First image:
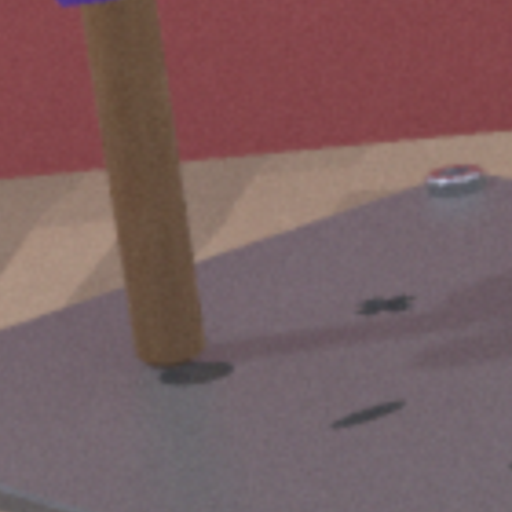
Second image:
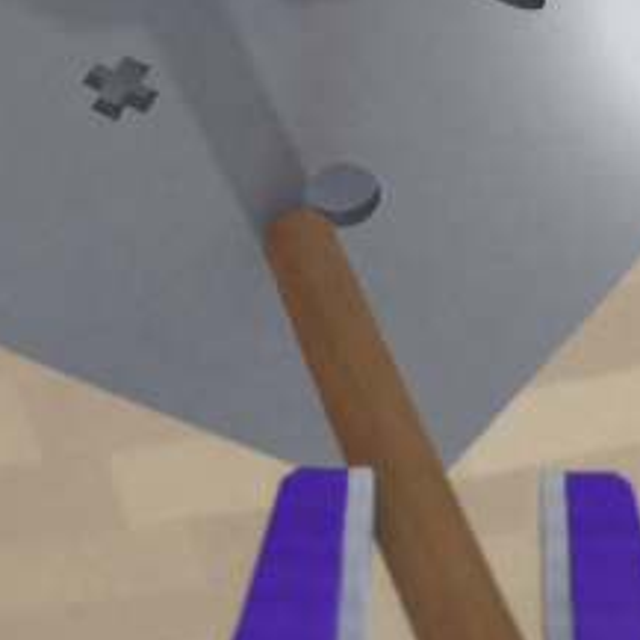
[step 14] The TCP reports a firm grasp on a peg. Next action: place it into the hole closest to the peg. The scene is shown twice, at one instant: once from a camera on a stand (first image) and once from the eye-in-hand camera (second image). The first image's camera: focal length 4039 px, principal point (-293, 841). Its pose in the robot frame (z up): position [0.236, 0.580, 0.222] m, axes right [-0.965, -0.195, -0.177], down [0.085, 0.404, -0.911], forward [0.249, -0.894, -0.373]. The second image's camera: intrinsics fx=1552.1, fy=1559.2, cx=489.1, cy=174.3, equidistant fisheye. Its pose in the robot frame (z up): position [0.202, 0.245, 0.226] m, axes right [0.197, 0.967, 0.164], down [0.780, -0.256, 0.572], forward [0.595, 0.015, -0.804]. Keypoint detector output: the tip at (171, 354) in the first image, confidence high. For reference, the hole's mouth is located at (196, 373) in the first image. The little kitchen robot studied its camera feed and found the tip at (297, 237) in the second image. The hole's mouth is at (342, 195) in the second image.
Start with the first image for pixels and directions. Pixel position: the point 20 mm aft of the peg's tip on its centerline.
(140, 149)
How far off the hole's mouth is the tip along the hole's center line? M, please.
0.0006 m
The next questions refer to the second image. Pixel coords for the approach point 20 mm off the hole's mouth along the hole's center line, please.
(365, 350)
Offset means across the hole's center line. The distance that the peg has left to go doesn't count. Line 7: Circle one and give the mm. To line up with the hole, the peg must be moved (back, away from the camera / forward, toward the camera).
Forward, toward the camera, 3.3 mm
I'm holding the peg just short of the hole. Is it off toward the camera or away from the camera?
It's off away from the camera.
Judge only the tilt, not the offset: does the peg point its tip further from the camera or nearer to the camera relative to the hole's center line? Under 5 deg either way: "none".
none
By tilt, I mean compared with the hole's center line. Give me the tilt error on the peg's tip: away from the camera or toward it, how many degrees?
Away from the camera, 2°
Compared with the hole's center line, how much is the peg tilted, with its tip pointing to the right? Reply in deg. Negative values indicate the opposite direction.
-10
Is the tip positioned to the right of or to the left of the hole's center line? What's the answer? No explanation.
Left
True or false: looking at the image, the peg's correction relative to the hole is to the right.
True
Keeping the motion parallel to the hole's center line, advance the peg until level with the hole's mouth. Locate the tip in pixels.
(297, 233)
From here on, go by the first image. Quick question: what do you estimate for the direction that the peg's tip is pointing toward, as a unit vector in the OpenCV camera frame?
[0.20, 0.83, 0.52]
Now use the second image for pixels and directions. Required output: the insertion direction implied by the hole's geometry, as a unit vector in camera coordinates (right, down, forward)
[-0.16, -0.57, 0.80]
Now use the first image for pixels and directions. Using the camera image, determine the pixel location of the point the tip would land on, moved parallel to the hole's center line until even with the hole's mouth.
(172, 360)
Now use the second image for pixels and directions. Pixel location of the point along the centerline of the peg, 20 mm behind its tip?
(356, 379)
